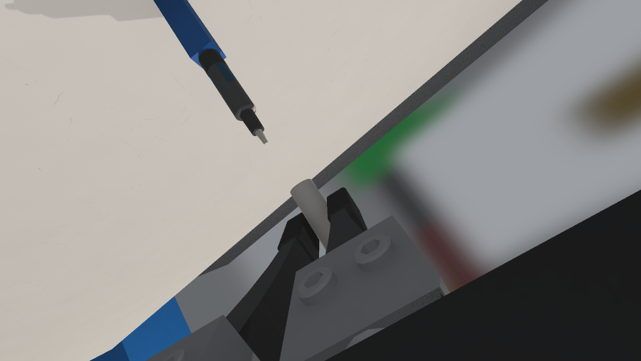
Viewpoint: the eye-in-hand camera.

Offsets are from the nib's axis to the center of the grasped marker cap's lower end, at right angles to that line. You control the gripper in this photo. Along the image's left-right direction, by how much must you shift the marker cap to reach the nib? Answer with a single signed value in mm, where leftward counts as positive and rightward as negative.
+2.4 mm
